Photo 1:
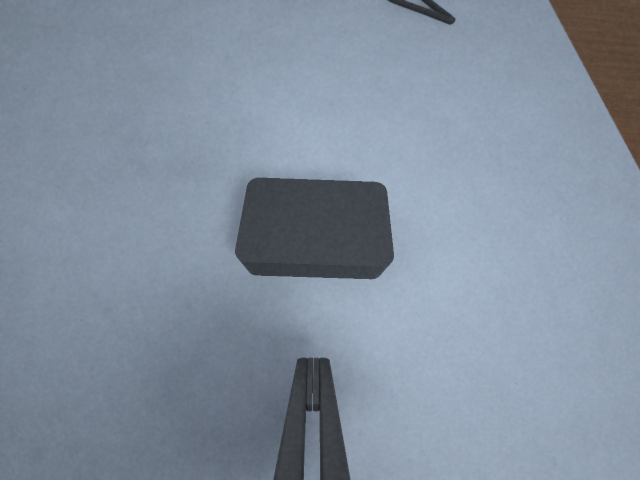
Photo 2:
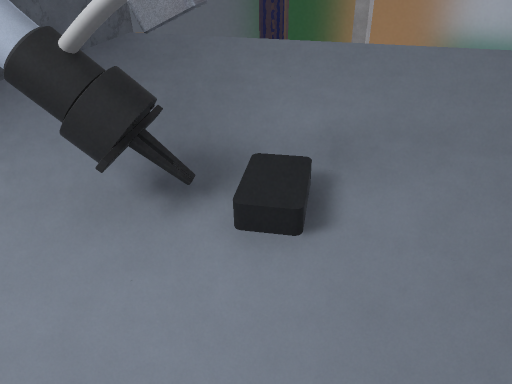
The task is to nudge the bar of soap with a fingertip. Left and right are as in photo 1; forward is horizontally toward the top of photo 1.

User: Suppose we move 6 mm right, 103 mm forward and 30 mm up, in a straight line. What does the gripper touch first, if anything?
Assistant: Nothing
